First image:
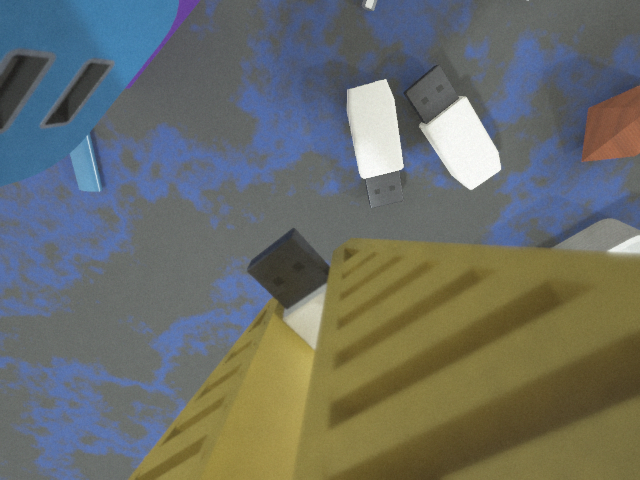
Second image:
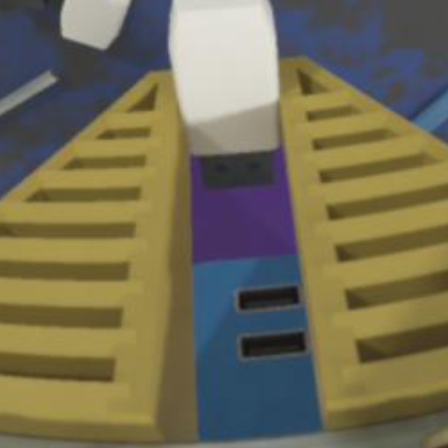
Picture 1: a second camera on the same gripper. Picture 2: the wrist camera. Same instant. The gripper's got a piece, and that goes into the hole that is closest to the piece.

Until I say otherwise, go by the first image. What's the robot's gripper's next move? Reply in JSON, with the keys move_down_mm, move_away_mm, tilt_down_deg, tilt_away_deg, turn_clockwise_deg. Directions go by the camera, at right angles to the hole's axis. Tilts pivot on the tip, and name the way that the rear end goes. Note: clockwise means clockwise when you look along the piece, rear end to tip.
{"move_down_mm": 3.5, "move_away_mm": -1.9, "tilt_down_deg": -2, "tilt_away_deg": 1, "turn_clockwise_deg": 0}
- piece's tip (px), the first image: (269, 248)
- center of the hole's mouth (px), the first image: (77, 94)
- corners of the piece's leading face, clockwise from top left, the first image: (250, 260), (294, 226), (291, 235), (245, 271)
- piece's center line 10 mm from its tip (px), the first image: (303, 283)
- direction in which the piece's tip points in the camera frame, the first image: [-0.63, -0.71, -0.32]
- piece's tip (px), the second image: (239, 178)
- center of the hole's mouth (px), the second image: (268, 298)
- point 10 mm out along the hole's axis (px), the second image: (265, 274)
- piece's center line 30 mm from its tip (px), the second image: (223, 48)
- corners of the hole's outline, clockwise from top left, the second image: (237, 291), (297, 285), (300, 304), (239, 310)
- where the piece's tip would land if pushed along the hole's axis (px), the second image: (256, 286)
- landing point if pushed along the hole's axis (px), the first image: (100, 83)
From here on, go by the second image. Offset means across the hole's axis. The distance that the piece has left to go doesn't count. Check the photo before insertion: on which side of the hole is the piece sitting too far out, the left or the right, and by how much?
The left, 2 mm
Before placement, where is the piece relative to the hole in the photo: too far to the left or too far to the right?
It's too far to the left.
